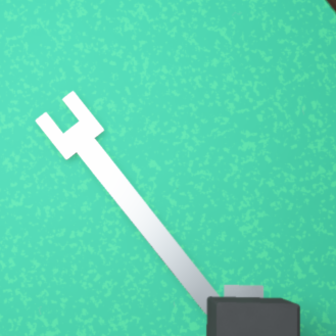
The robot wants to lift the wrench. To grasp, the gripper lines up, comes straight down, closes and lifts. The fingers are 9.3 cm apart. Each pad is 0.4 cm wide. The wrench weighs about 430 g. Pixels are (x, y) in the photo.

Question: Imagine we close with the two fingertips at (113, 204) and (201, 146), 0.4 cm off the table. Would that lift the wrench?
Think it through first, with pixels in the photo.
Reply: Way in: clear.
The fingers overlap it by 0.7 cm from their tips.
Width at the pads: 1.8 cm
Once gripped, the pads press on it head-on.
Weight: about 430 g
Center of mass: (127, 198), 0.2 cm horizontally from the middle of where it's gripped
The pads can hold that.
Answer: Yes.
